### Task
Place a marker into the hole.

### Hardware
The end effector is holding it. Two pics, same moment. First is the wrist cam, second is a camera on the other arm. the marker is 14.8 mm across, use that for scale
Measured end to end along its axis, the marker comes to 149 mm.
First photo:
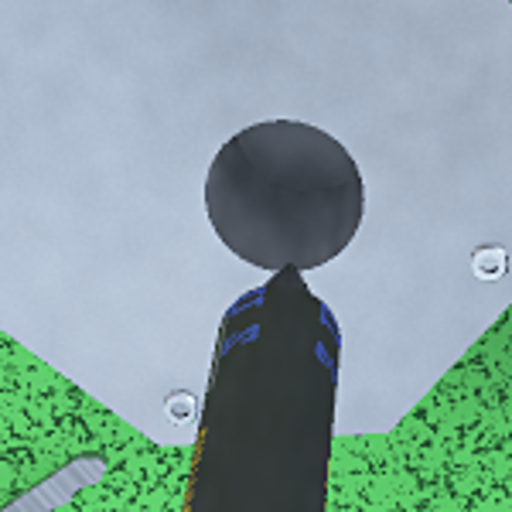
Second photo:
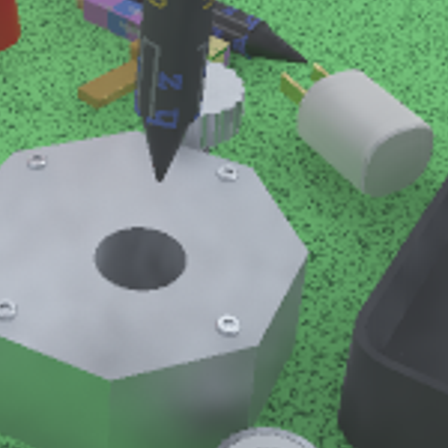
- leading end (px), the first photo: (290, 268)
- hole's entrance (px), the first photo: (284, 197)
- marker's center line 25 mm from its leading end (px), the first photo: (277, 355)
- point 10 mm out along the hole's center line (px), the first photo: (275, 224)
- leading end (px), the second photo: (159, 180)
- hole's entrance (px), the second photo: (140, 258)
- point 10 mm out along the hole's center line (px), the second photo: (142, 226)
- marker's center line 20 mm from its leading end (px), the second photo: (167, 111)
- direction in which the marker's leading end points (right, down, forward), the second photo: [-0.07, 0.82, 0.57]
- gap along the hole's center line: 25.6 mm
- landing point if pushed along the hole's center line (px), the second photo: (154, 263)
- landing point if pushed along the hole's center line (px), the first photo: (311, 195)
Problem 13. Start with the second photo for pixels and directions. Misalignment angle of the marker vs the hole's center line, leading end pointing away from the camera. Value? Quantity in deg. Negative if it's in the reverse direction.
2
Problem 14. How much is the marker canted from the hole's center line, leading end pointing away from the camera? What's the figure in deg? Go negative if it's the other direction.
2
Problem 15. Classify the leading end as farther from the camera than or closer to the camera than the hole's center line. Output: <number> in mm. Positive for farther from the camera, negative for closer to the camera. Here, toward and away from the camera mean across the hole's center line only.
-1.6
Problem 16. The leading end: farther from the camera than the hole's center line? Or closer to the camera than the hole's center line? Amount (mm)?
1.6 mm closer
